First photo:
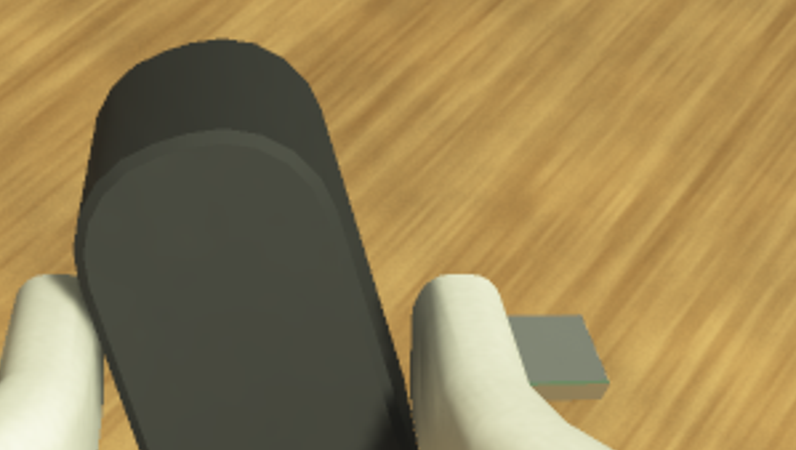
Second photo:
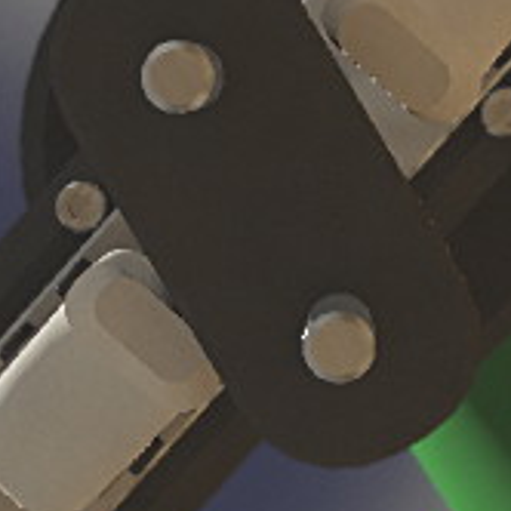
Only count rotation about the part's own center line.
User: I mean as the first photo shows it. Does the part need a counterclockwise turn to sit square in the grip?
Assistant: No
